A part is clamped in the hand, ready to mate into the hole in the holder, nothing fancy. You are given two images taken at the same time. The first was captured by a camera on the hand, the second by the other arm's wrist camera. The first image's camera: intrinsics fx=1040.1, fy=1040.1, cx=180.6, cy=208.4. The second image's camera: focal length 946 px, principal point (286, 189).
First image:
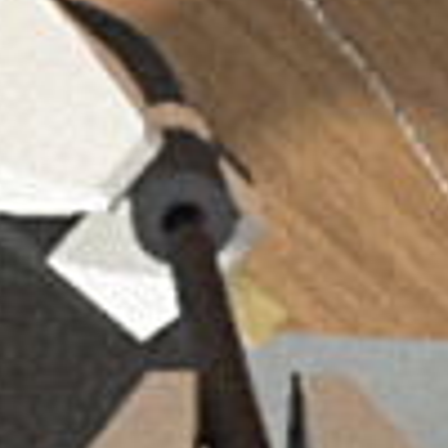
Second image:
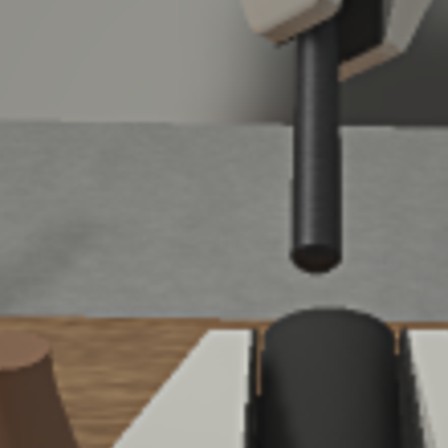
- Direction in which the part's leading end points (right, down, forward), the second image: [-0.03, 0.80, -0.61]
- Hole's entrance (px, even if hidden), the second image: (329, 339)
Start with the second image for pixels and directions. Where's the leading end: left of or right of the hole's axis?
Left
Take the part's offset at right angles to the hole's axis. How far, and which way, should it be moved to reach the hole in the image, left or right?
1.6 mm right
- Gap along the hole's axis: 11.4 mm
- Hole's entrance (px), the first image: (184, 221)
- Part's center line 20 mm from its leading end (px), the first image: (205, 313)
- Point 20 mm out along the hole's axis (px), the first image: (197, 283)
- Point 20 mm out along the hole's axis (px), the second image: (328, 206)
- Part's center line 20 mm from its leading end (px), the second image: (317, 146)
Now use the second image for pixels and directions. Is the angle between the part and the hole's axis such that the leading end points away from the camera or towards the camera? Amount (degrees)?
0 degrees
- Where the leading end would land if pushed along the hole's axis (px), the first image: (181, 210)
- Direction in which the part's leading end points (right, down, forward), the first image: [-0.09, -0.41, 0.91]
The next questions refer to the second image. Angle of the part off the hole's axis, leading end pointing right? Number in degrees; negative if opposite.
0
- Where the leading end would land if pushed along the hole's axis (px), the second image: (315, 343)
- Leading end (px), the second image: (316, 264)
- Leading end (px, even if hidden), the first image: (189, 243)
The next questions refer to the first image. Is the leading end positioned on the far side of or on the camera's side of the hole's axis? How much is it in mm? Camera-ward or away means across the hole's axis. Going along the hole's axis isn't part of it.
1.9 mm to the camera's side
